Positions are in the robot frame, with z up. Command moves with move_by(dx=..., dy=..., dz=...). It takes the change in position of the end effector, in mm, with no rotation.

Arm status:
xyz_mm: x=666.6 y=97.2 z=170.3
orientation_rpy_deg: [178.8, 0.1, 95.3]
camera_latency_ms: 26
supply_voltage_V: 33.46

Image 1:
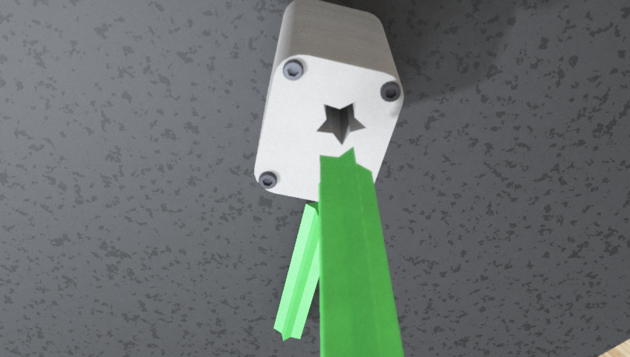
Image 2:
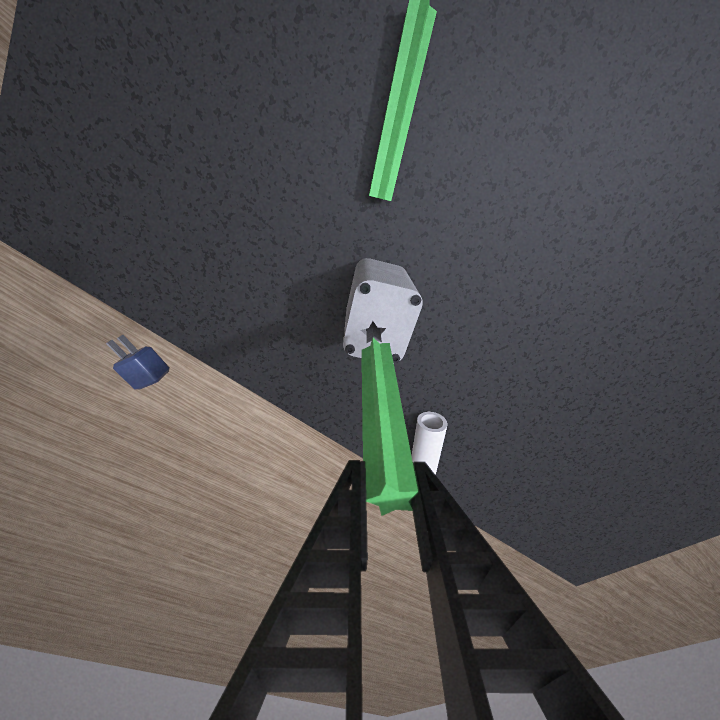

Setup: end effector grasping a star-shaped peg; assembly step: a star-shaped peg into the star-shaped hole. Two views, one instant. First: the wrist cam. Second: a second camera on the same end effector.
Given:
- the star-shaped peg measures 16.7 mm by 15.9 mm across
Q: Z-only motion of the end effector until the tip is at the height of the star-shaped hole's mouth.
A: move_by(dx=0.0, dy=0.0, dz=-27.1)
